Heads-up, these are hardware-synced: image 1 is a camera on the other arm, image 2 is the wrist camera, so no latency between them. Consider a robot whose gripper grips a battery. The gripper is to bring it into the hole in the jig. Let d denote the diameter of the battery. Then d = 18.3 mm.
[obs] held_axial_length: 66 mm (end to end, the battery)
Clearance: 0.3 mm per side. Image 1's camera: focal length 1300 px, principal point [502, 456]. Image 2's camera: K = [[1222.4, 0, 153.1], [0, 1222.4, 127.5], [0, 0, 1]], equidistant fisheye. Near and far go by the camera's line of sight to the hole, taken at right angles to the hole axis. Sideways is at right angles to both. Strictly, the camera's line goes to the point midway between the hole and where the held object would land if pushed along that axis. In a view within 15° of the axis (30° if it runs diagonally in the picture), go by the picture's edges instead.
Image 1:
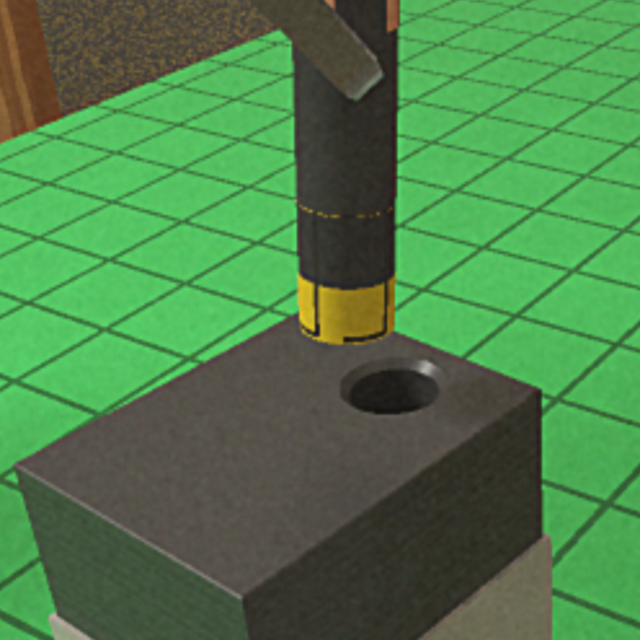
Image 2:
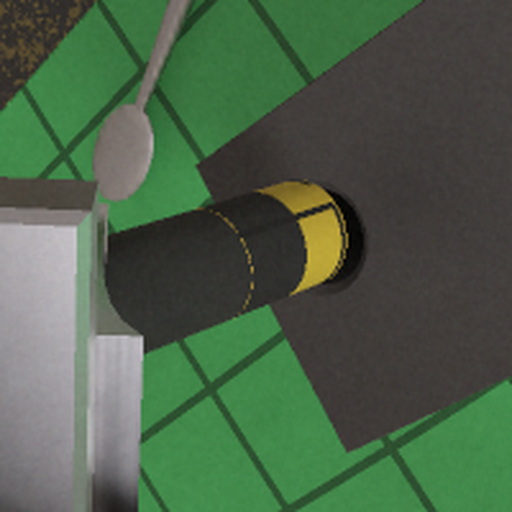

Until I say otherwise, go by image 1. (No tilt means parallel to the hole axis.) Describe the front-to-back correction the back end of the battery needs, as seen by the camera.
Leaning toward the camera

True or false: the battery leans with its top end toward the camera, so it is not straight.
False

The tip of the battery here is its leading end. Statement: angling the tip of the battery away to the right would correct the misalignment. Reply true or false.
true

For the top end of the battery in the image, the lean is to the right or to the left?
right

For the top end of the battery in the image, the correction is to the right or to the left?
left

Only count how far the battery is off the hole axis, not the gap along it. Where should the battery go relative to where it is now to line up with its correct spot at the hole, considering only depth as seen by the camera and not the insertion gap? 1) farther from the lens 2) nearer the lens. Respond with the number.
1

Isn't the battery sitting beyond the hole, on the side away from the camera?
No

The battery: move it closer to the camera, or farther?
Farther

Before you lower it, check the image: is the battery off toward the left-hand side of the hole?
Yes

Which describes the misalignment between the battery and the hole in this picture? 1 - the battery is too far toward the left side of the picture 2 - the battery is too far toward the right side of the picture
1
